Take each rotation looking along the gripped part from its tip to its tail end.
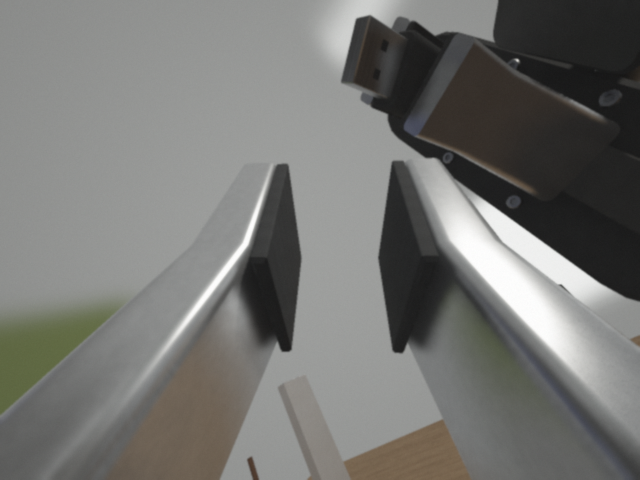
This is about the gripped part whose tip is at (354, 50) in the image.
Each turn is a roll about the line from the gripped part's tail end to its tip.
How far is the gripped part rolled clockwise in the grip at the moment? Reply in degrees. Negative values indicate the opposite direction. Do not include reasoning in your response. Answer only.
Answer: -16
